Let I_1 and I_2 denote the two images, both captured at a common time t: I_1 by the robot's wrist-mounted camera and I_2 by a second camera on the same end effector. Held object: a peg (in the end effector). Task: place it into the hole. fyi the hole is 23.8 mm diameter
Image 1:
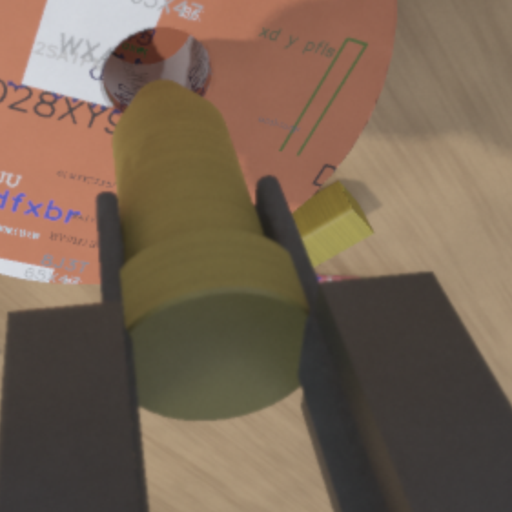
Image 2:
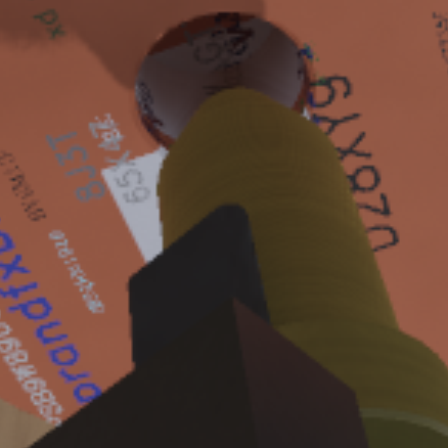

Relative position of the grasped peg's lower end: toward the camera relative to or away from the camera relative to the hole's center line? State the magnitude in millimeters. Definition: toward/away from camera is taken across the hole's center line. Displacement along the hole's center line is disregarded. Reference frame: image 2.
Toward, 0.1 mm
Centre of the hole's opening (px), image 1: (157, 78)
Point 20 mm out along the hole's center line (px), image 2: (242, 178)
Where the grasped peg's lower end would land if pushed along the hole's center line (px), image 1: (156, 81)
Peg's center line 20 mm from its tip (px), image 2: (258, 219)
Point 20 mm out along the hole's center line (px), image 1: (169, 131)
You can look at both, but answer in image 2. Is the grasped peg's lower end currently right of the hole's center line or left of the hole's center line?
Right
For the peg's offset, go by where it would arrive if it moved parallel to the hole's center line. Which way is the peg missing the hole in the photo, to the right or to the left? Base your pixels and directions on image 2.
It's missing it to the right.
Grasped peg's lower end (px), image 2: (236, 126)
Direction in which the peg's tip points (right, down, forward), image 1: [-0.05, -0.60, 0.80]
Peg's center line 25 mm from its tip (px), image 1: (177, 178)
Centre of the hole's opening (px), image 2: (223, 94)
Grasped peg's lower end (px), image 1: (161, 102)
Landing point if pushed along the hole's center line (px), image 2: (228, 92)
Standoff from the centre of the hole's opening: 8.6 mm
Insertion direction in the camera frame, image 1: [-0.05, -0.60, 0.80]
